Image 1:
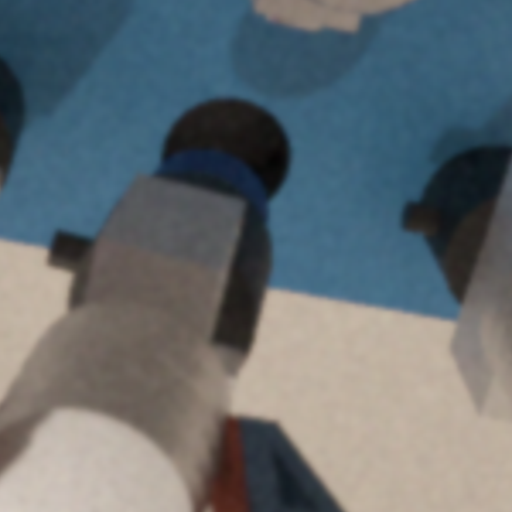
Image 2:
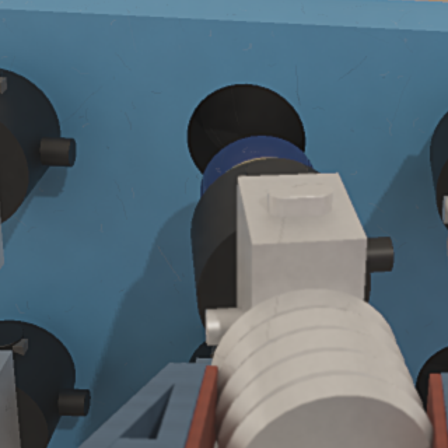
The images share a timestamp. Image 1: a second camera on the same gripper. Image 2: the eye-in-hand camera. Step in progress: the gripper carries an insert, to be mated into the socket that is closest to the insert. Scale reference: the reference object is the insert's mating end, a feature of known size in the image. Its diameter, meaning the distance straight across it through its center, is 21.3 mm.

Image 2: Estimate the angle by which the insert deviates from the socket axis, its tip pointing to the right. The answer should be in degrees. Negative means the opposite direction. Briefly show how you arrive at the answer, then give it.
Tip at (258, 187)
50 mm back along its center line: (296, 336)
If it were straight, that would be at (221, 337)
The difference has a component of 72.1 px to the right
At about 7.25 px/mm, that's 72.1 / 7.25 = 9.9 mm
Its rear end leans asin(9.9 / 50) = 11° that way, so its tip points to the left
So: -11
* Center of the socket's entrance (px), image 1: (226, 158)
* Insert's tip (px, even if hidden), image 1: (205, 208)
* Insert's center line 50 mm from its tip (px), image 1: (142, 359)
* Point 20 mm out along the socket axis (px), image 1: (233, 204)
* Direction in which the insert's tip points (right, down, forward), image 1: [0.18, -0.31, 0.93]
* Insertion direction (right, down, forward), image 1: [-0.02, -0.36, 0.93]
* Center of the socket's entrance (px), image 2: (246, 140)
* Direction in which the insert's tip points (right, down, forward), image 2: [-0.22, -0.36, 0.91]
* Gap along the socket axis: 23.5 mm
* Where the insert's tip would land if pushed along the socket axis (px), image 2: (270, 140)
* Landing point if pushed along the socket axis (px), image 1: (200, 154)
